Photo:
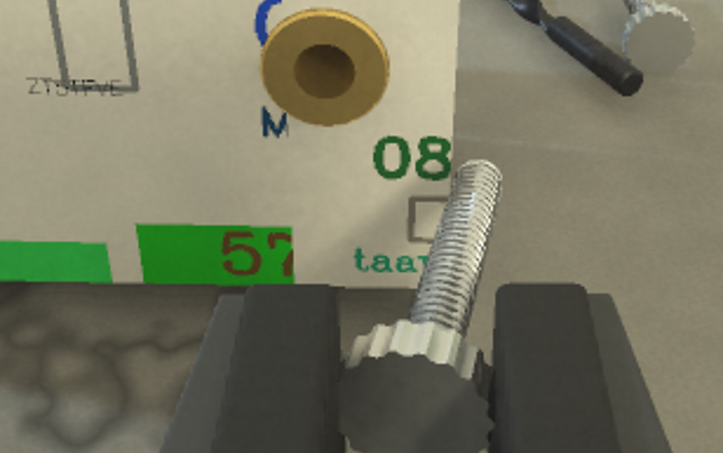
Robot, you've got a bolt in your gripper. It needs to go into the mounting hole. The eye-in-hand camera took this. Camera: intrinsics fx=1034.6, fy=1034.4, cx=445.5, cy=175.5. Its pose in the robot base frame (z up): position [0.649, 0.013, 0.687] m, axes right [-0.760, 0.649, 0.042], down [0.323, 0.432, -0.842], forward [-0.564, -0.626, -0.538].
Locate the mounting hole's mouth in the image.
(324, 72)
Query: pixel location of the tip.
(479, 179)
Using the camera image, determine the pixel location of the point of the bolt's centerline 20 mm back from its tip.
(450, 278)
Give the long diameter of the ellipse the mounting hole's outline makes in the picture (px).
62
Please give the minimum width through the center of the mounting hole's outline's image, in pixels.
54
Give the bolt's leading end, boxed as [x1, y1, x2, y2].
[455, 158, 503, 200]
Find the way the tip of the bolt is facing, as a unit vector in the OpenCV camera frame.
[0.18, -0.50, 0.85]
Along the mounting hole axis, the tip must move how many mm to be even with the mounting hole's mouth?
9.0 mm
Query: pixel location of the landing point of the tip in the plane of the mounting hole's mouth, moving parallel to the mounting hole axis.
(476, 140)
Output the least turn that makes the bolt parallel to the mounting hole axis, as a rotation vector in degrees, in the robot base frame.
[-1, 1, 11]
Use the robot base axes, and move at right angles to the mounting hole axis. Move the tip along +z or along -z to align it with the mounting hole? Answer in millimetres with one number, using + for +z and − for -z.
+9.1
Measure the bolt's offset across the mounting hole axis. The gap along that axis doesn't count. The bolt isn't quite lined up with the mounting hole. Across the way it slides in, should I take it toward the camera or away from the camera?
toward
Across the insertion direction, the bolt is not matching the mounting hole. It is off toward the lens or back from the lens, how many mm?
Back from the lens, 9.0 mm.
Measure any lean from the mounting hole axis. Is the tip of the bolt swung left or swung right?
It's swung right.
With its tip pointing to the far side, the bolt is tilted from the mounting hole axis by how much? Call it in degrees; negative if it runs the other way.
+1
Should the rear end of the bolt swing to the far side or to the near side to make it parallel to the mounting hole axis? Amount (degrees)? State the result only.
1° to the far side
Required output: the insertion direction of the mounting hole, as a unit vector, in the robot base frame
[-0.63, -0.78, 0.00]
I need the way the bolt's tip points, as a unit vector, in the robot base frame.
[-0.77, -0.63, -0.03]
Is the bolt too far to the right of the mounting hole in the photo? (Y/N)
Y
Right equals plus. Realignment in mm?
-18.9 mm
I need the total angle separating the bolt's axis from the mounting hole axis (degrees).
12
